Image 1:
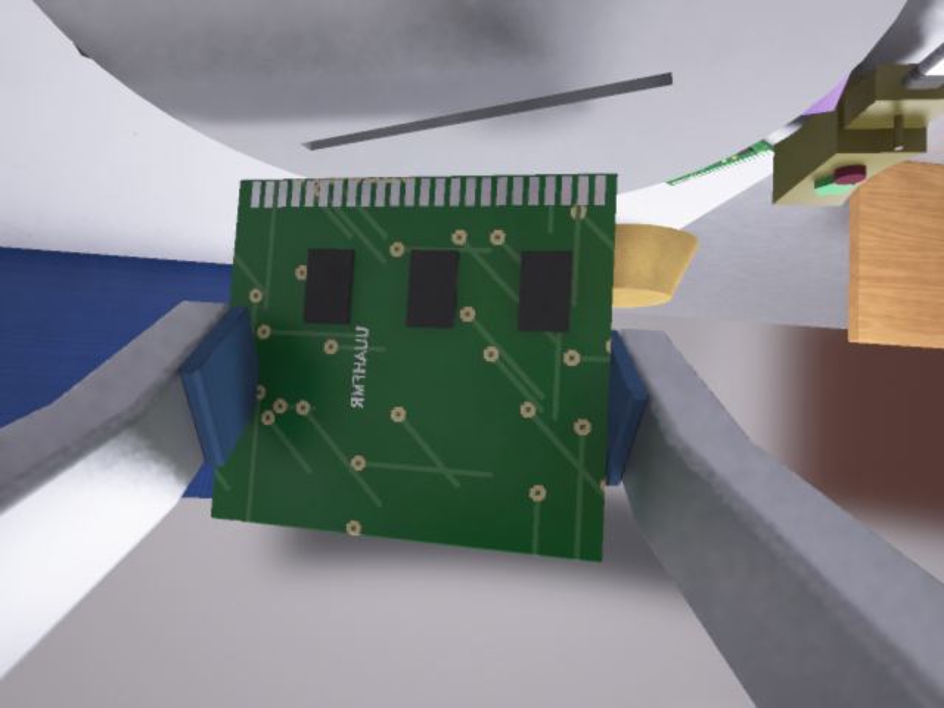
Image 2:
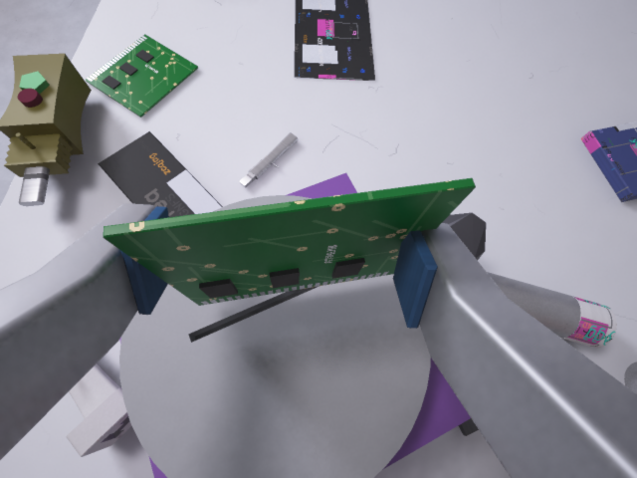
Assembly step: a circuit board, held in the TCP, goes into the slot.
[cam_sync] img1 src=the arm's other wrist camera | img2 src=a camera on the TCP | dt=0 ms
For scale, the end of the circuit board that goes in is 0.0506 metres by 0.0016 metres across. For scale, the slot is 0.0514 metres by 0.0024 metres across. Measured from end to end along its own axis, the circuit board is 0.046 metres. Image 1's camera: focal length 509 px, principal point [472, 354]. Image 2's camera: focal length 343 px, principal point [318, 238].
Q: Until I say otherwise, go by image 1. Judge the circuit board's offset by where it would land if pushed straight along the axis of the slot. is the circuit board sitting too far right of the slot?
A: no
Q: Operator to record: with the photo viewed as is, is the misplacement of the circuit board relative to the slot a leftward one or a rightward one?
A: Leftward
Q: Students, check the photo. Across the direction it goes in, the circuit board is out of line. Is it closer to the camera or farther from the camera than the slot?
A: Farther
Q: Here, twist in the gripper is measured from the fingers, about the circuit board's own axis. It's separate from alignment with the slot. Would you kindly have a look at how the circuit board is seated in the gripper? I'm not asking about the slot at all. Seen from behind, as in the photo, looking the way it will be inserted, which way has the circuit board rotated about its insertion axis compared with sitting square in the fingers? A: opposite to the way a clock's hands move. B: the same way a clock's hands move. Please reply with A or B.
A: A
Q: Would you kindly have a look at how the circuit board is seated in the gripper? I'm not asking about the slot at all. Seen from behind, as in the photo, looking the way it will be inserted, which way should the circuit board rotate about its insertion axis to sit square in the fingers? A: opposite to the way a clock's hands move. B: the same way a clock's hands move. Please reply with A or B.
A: B
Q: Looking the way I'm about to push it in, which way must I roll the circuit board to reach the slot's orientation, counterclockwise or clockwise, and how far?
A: Counterclockwise, 15°.
